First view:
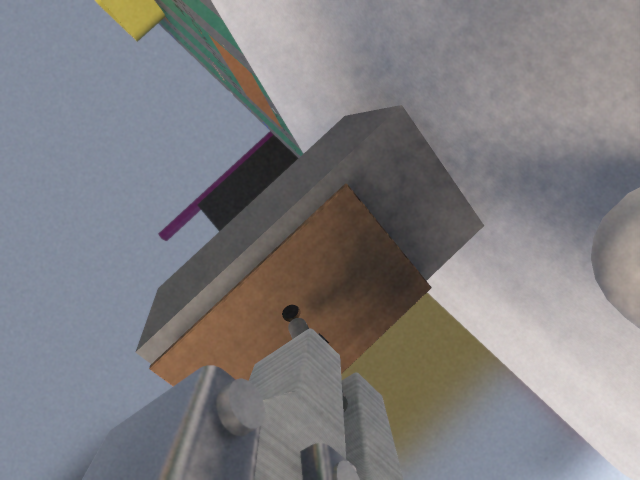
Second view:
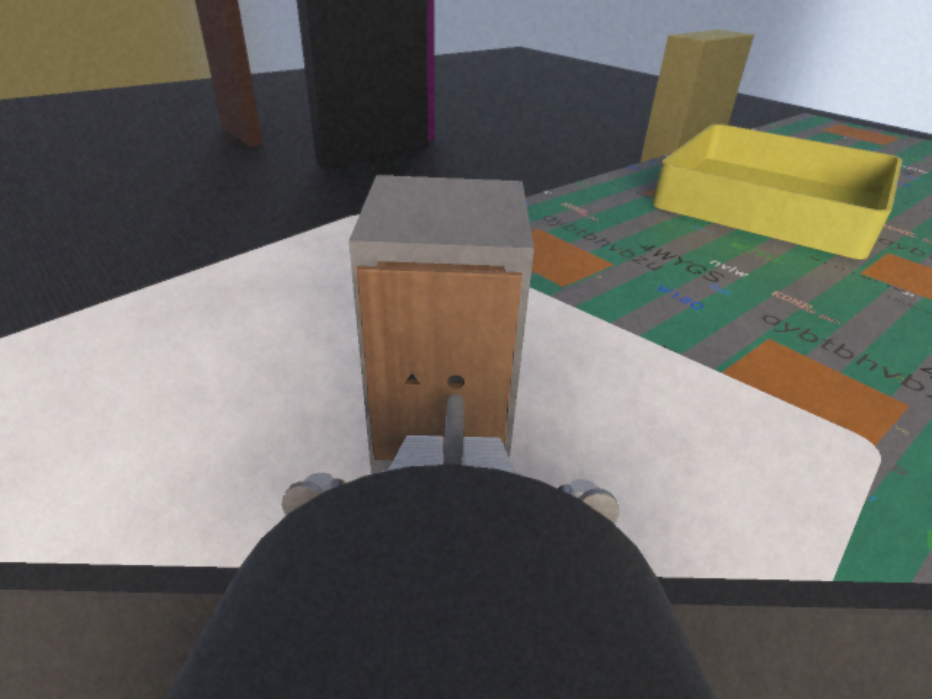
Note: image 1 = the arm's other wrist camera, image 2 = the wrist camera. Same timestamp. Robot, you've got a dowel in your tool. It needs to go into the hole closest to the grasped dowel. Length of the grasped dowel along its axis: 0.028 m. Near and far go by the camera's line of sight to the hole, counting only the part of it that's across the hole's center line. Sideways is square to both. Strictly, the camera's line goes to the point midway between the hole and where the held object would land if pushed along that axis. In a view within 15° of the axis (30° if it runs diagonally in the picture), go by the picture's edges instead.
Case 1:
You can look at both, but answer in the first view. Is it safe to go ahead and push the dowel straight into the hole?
Yes. It's lined up and straight, so push it straight in.
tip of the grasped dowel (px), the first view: [297, 326]
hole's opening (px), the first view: [291, 313]
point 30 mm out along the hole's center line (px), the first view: [326, 387]
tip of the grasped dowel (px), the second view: [455, 401]
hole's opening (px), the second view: [456, 382]
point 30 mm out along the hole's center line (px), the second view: [451, 472]
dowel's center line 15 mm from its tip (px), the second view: [453, 445]
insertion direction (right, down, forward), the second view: [0.02, -0.59, 0.81]
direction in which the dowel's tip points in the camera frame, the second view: [0.01, -0.59, 0.81]
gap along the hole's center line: 7.3 mm
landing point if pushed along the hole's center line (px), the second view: [456, 382]
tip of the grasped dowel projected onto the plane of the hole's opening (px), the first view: [291, 313]

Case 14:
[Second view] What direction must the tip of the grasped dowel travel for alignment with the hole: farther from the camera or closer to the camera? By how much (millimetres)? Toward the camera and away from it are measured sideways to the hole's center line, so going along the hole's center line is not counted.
0.0 mm

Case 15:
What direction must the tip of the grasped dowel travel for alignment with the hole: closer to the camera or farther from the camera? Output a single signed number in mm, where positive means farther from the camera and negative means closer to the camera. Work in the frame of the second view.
0.0
